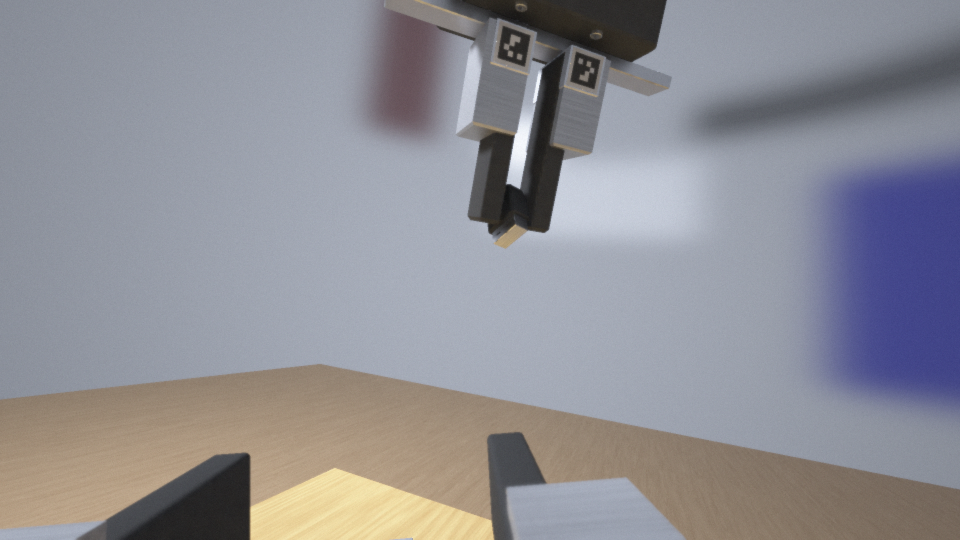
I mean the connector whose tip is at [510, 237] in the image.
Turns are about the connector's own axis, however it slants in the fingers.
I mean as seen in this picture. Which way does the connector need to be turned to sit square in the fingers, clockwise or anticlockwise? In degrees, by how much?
anticlockwise, 18 degrees
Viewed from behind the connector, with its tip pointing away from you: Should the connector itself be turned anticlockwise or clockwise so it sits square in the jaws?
clockwise
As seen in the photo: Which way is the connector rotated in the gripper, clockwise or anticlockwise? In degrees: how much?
clockwise, 18 degrees
